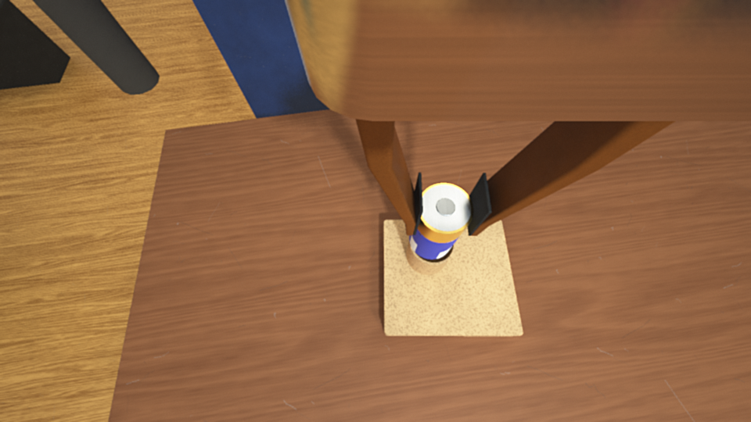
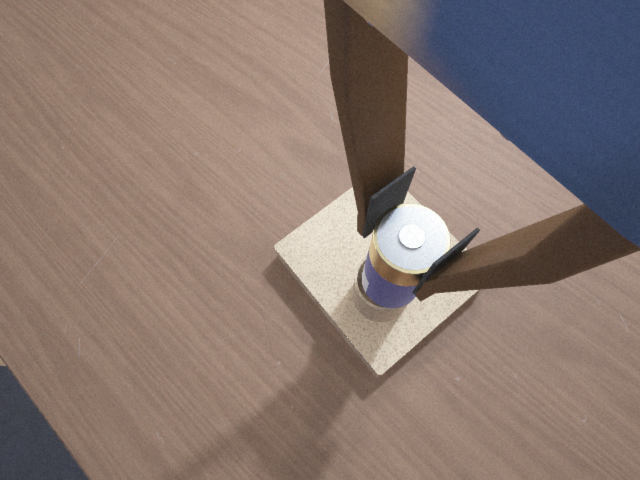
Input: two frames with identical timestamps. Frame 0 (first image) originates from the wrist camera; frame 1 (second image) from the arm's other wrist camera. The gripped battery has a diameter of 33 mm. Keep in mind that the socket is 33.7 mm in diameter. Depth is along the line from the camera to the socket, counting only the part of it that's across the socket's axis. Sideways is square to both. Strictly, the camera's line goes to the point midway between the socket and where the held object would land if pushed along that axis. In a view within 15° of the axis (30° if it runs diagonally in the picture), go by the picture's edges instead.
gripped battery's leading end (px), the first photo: (430, 238)
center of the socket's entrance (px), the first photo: (432, 242)
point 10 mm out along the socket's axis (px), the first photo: (434, 237)
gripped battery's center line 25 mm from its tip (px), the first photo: (435, 227)
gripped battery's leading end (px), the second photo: (390, 279)
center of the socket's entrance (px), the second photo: (385, 279)
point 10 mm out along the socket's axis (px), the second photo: (387, 274)
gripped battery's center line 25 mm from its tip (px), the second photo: (398, 265)
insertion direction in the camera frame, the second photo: [0.05, 0.37, 0.93]
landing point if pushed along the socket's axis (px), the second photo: (389, 283)
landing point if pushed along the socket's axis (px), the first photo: (428, 242)
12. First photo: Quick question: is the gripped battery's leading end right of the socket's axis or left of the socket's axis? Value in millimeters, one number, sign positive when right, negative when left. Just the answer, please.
-2.8
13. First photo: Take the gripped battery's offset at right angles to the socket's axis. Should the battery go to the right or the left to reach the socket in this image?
The right
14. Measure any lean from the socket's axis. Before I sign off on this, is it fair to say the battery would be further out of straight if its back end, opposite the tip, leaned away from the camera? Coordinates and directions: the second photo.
Yes
